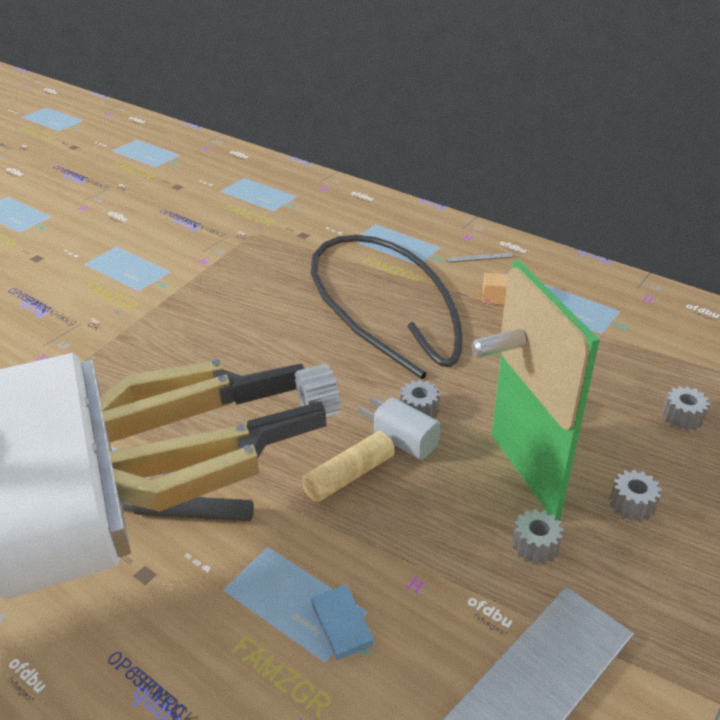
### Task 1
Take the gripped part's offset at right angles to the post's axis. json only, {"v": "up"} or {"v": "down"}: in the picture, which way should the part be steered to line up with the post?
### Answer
{"v": "up"}
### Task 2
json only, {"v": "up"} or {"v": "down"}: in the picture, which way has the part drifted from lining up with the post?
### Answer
{"v": "down"}
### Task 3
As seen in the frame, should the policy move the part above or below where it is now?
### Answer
Above
